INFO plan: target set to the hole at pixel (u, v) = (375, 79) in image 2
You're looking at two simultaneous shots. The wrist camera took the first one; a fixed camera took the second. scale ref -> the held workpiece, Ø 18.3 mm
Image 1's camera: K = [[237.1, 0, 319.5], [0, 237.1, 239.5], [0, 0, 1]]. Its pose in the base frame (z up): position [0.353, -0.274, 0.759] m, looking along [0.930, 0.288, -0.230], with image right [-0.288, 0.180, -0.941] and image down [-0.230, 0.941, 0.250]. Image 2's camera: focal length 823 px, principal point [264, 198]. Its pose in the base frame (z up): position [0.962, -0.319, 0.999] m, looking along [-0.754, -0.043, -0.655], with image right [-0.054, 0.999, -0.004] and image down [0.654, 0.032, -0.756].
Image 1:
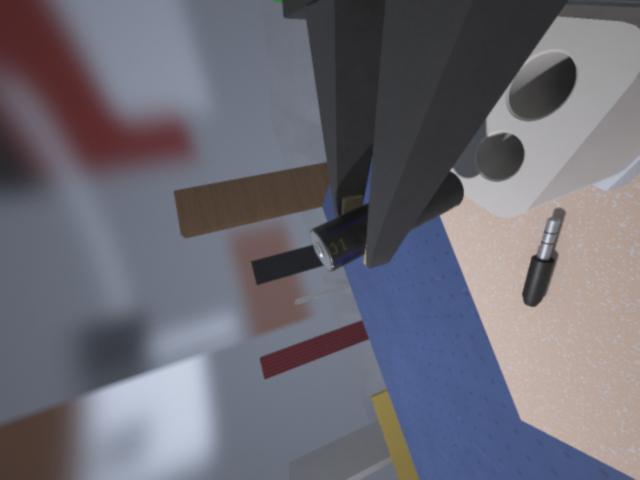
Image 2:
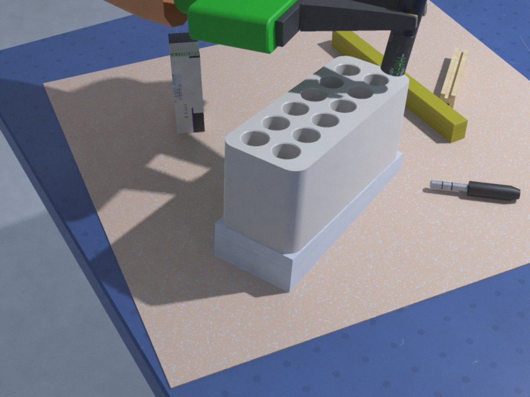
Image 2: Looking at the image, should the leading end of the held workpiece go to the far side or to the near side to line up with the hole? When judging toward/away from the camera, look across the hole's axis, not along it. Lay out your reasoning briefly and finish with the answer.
Image 2: leading end at [392, 70], hole at [375, 79]
Image 1: leading end at [446, 189], hole at [497, 157]
Let g be the gap along the axis, d the offset away from image 2's camera, and s the offset to the right in image 2
s ≈ 11.2 mm
In image 2 it looks 7.8 mm out along the axis: 0.88 g + 0.47 d = 7.8
In image 1 it looks 19.8 mm out along the axis: 0.57 g - 0.78 d + 0.26 s = 19.8
Solving: g = 14.7 mm, d = -10.9 mm
So: Far side
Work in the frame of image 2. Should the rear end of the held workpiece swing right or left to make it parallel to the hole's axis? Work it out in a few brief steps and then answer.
Leading end at [392, 70]
50 mm back along its center line: [411, 7]
If it were straight, that would be at [402, 6]
The difference has a component of 8.9 px right
At about 1.45 px/mm, that's 8.9 / 1.45 = 6.1 mm
Its rear end leans asin(6.1 / 50) = 7° that way, so its leading end points left
So: Left
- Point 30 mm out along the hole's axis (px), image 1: [441, 173]
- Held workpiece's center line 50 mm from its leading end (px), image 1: [353, 234]
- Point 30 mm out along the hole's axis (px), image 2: [380, 43]
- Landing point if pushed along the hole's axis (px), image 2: [389, 88]
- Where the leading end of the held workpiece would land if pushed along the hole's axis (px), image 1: [470, 181]
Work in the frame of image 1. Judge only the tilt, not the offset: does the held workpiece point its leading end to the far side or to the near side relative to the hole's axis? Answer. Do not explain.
Near side
